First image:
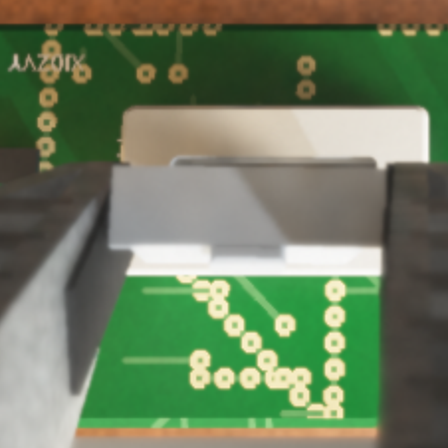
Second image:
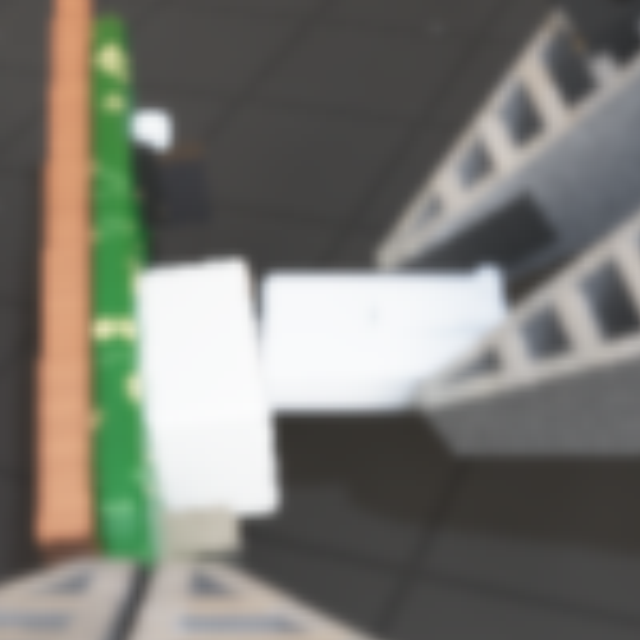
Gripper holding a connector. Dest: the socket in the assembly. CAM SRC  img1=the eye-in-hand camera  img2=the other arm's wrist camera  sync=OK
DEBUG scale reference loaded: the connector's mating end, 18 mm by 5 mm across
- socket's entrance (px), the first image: (273, 188)
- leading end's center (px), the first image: (247, 233)
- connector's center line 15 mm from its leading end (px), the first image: (248, 219)
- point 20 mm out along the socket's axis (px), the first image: (248, 177)
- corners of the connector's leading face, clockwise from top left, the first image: (145, 204), (349, 205), (349, 263), (142, 263)
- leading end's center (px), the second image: (264, 341)
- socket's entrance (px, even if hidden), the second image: (258, 381)
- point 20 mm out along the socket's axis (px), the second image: (434, 358)
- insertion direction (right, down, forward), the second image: [-0.99, 0.12, -0.07]
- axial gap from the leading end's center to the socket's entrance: 1 mm
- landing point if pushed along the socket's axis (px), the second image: (253, 342)
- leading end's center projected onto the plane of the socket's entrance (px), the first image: (249, 234)
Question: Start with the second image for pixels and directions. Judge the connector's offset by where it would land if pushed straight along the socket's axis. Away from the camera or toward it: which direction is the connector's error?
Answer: Toward the camera.
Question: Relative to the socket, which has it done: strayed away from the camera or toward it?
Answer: toward
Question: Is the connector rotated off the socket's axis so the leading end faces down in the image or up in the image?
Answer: up
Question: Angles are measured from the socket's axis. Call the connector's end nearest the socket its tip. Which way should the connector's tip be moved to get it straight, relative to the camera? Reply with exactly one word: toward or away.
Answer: toward
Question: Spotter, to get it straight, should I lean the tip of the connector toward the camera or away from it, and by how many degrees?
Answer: Toward the camera, 3°
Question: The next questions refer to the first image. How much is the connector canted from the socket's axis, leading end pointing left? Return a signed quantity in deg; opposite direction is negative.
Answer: 7
